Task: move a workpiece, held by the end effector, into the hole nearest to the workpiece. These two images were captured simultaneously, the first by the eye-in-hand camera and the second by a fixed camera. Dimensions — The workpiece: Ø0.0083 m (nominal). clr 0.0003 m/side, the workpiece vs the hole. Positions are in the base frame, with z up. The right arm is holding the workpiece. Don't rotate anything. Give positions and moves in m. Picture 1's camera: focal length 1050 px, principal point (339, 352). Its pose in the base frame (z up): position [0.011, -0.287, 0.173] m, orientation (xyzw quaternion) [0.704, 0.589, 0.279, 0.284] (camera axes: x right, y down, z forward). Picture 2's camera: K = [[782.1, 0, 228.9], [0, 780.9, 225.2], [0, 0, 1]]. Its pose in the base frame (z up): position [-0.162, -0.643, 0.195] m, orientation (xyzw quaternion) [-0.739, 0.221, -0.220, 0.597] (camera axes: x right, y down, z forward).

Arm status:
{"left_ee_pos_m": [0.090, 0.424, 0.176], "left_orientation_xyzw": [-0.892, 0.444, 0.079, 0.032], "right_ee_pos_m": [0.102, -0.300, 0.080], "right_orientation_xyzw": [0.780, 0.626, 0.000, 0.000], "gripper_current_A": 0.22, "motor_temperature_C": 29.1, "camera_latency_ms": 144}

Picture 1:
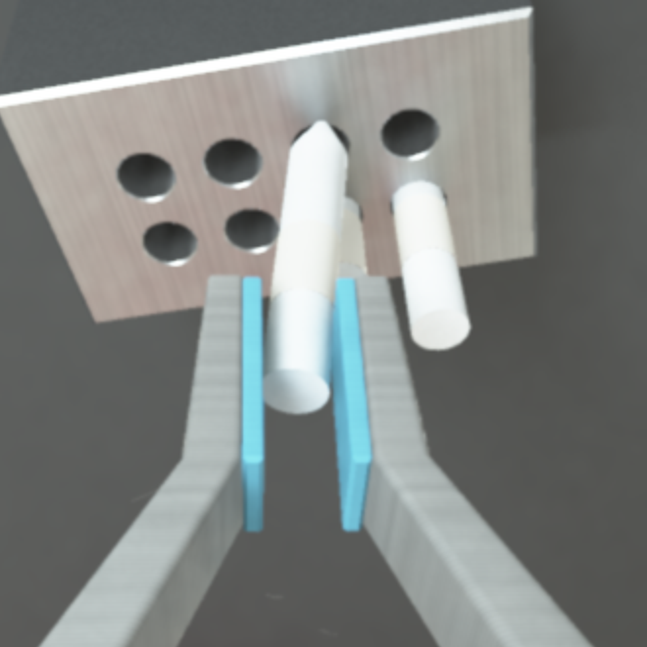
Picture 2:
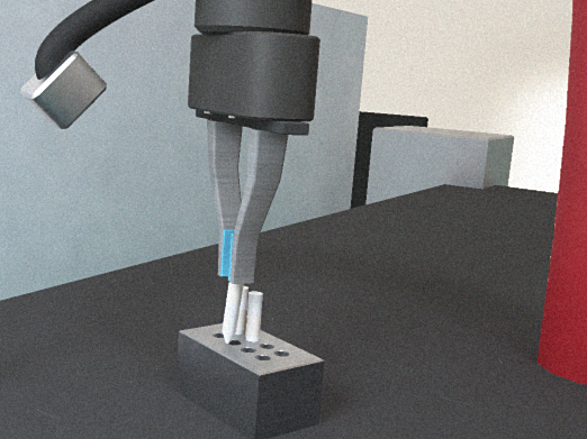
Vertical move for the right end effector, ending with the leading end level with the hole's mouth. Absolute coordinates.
[0.102, -0.300, 0.080]
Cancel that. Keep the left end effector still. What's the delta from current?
[0.000, 0.000, 0.000]
